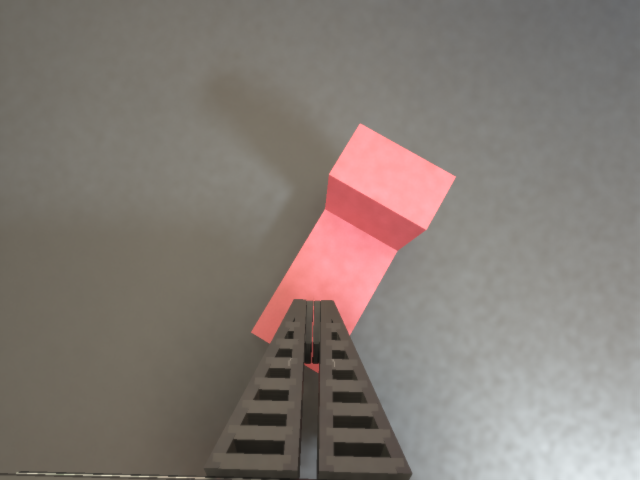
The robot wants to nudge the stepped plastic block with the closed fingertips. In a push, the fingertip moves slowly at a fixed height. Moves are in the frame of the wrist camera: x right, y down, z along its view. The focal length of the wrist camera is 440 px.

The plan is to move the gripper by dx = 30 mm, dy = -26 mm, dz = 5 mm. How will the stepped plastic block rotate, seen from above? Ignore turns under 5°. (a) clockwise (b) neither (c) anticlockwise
c

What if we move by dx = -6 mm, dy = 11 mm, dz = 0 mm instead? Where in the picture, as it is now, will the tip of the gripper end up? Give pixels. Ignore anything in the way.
(294, 347)

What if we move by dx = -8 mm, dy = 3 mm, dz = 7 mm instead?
(289, 316)
